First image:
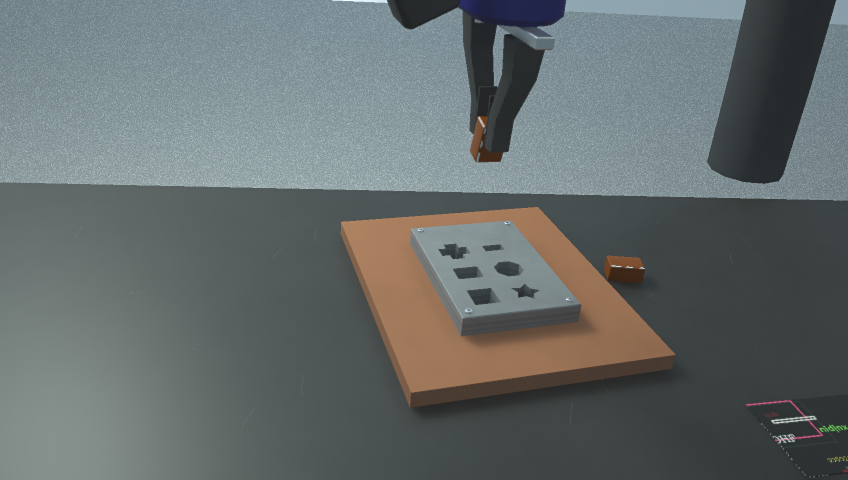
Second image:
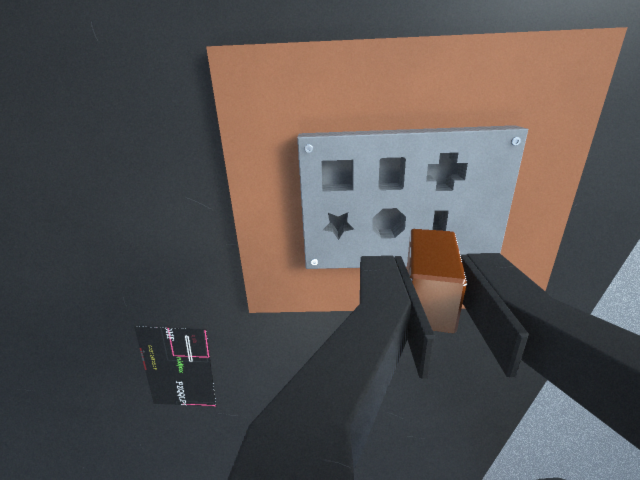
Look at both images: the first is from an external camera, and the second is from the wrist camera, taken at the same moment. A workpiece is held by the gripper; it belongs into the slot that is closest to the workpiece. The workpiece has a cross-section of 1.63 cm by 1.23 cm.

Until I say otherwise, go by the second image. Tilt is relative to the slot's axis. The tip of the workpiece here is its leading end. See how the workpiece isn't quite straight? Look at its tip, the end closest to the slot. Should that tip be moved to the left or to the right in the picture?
Left
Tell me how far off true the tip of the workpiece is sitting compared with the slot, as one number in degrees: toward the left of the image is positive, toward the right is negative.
-13.2°
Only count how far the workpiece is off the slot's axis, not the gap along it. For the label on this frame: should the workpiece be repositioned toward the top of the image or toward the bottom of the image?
Top
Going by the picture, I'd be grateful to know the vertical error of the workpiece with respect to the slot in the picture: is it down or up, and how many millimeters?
Down, 1.3 mm
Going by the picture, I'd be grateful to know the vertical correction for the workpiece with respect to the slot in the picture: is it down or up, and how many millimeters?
Up, 1.3 mm
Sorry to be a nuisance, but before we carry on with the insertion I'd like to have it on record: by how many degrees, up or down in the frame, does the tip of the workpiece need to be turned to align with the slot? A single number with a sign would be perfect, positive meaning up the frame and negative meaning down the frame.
-2.7°
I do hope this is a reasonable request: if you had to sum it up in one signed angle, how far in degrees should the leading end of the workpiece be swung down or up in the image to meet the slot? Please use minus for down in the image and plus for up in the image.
-2.7°
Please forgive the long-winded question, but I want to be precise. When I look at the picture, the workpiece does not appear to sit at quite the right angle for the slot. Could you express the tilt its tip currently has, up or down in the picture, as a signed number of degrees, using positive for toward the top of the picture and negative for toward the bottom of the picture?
+2.7°
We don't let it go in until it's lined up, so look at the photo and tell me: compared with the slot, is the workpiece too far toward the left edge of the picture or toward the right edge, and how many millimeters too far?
Toward the left edge, 3.7 mm
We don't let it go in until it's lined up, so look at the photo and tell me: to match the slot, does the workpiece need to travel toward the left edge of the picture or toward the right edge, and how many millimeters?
Toward the right edge, 3.7 mm
